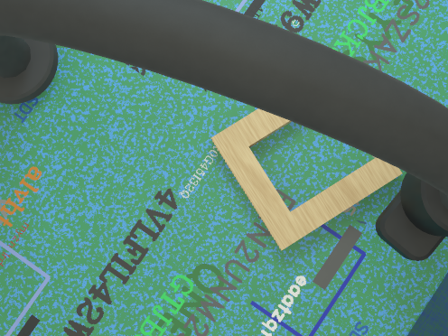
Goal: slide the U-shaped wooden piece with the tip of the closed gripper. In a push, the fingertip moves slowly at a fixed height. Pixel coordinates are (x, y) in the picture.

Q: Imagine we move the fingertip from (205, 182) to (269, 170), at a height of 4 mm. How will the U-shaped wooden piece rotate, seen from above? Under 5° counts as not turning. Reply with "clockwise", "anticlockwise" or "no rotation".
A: no rotation
